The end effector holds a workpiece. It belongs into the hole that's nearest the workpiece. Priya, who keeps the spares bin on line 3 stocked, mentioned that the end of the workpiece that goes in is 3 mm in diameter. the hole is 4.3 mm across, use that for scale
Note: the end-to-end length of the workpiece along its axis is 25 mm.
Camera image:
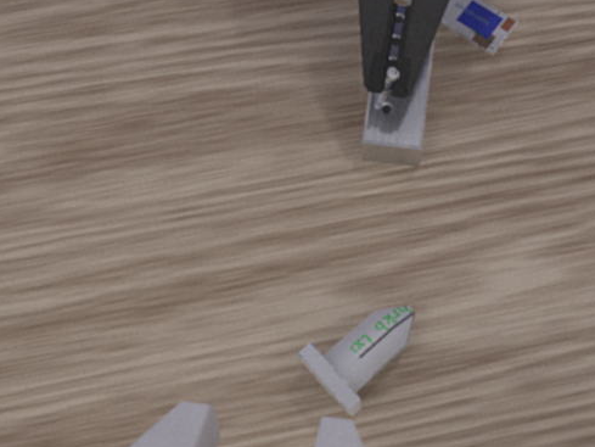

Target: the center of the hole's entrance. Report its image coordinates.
(386, 108)
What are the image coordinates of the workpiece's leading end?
(377, 106)
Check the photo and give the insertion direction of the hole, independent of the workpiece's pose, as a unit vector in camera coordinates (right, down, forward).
[-0.01, 0.32, 0.95]
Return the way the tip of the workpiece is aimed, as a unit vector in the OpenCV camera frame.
[-0.25, 0.35, 0.90]
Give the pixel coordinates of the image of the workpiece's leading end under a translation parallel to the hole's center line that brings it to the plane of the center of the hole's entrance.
(377, 106)
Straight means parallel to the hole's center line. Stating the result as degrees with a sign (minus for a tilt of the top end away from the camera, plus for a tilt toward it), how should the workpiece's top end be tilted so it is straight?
+2°
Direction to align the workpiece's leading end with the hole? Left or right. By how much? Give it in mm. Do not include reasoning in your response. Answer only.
3.6 mm right
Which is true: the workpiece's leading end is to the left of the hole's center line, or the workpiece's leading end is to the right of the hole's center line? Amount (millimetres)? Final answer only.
3.6 mm left
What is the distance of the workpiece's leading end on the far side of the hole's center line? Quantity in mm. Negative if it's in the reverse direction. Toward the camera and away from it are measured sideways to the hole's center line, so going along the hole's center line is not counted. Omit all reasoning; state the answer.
+0.7
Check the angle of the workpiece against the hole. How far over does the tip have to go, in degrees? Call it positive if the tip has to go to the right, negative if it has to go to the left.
+14°
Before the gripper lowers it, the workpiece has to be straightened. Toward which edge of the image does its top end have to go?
Left
